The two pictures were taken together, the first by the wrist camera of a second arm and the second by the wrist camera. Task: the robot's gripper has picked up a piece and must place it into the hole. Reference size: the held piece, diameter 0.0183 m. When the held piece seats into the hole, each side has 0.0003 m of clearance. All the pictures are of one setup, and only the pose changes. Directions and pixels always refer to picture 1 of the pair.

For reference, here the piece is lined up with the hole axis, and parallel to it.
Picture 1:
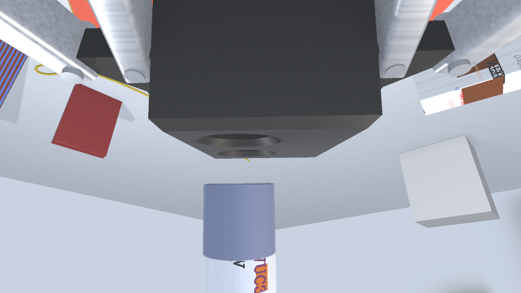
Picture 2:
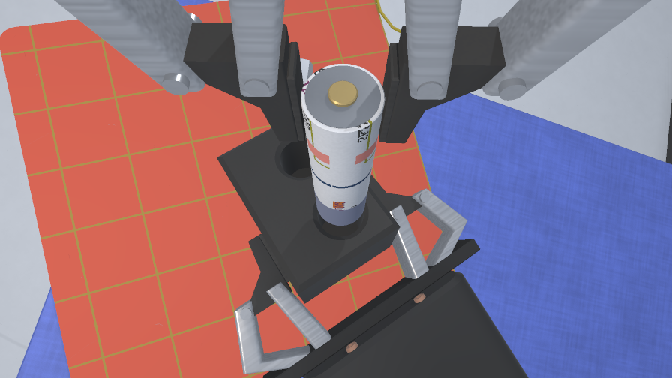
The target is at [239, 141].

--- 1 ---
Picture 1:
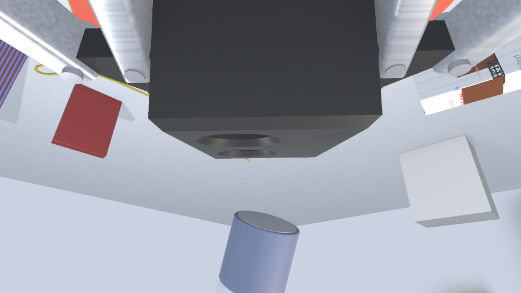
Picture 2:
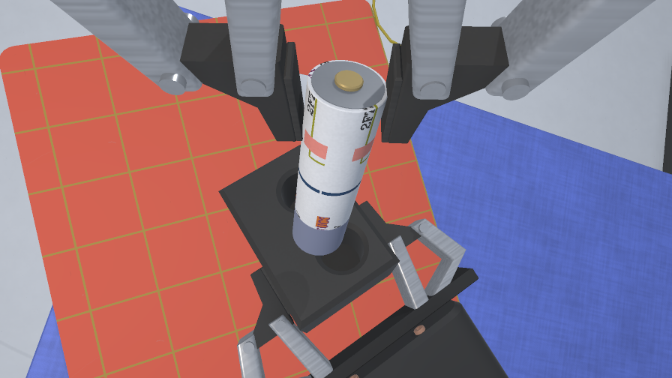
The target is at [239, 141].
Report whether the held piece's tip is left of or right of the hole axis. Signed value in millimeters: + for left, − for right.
-7
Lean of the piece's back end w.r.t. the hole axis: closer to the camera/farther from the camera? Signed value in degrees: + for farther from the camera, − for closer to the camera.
8
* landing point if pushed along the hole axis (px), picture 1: [265, 143]

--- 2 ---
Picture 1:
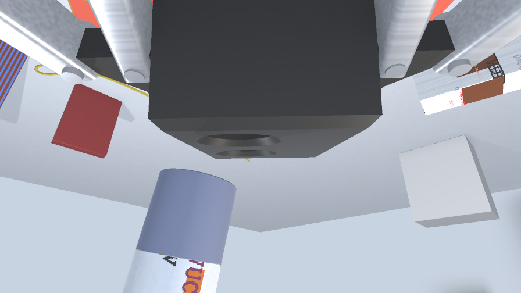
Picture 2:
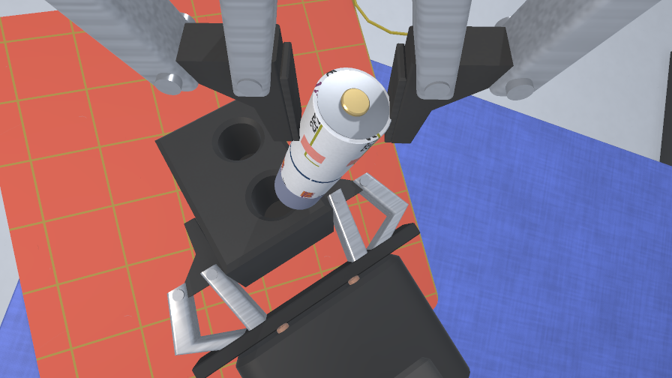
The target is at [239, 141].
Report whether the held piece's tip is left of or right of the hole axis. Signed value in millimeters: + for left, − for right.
10
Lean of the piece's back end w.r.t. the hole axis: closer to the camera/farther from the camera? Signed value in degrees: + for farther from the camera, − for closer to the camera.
-13
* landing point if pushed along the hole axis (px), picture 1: [199, 137]

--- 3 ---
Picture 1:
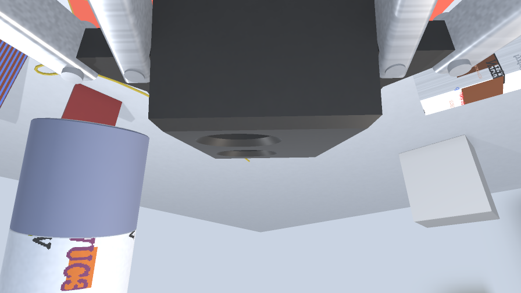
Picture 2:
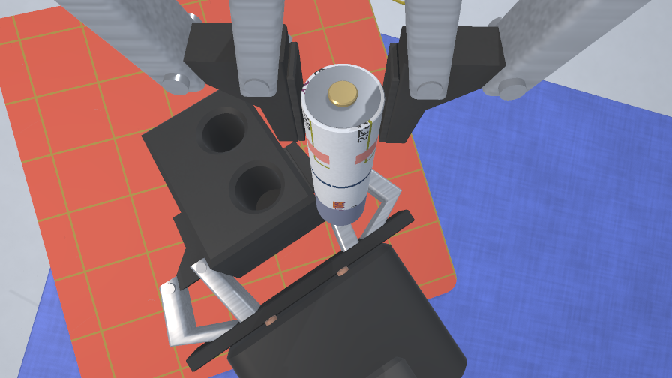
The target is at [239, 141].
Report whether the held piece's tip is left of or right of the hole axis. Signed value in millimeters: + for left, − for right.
30
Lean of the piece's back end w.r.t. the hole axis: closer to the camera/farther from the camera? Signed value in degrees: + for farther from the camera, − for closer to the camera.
2
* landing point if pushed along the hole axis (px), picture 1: [96, 122]

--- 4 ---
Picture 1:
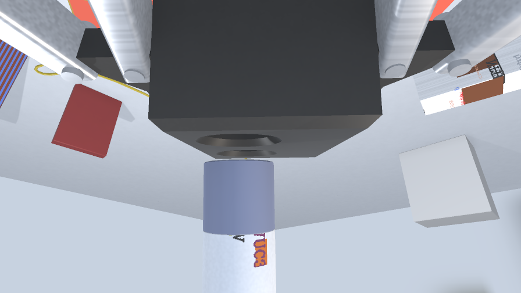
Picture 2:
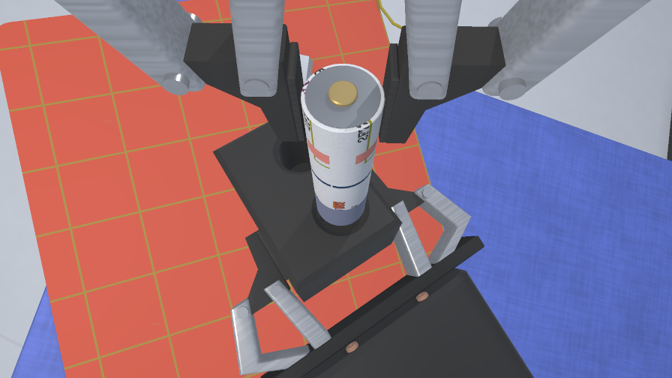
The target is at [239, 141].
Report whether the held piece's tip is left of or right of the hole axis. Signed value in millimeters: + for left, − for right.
0
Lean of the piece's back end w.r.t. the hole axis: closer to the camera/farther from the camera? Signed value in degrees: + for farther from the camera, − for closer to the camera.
0
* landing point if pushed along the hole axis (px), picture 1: [238, 141]
